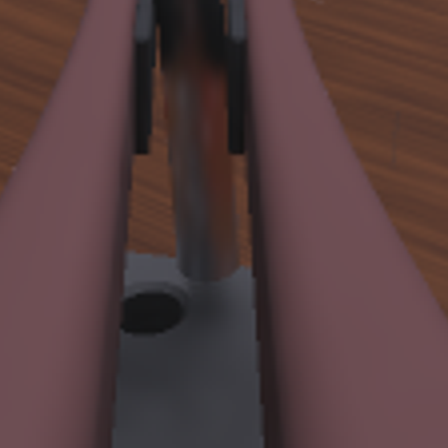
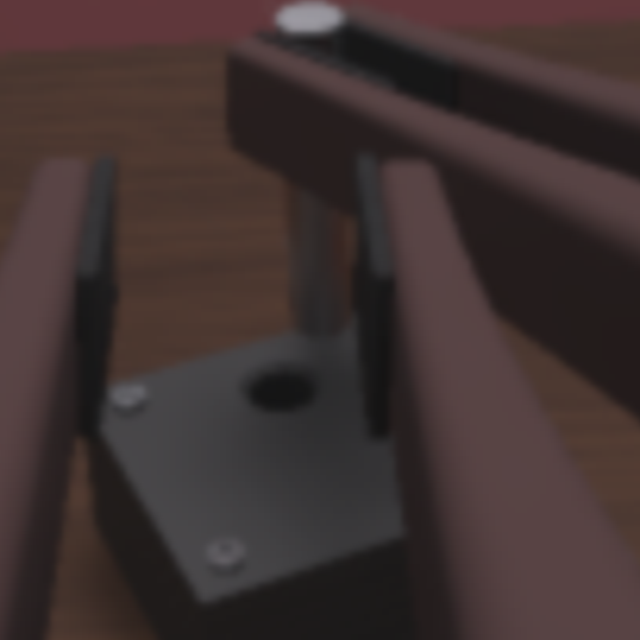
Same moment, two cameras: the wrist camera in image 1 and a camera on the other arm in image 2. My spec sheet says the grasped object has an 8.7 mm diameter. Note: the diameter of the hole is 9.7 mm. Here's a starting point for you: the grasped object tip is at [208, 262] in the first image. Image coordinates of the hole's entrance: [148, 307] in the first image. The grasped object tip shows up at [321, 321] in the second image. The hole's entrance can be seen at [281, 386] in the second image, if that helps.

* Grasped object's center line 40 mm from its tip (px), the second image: [311, 69]
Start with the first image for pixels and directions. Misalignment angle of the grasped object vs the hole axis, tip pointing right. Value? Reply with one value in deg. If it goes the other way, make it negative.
0
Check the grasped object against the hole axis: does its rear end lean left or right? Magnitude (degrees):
0 degrees
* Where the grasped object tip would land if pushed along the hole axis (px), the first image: [211, 298]
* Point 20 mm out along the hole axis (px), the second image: [274, 265]
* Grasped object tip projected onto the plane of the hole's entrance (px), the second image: [322, 357]
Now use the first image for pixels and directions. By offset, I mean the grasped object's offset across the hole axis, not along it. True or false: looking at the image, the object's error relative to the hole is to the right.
True
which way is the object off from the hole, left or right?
right
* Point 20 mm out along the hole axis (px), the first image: [136, 186]
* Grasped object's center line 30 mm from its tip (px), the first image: [194, 74]
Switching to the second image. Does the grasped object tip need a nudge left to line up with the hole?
Yes
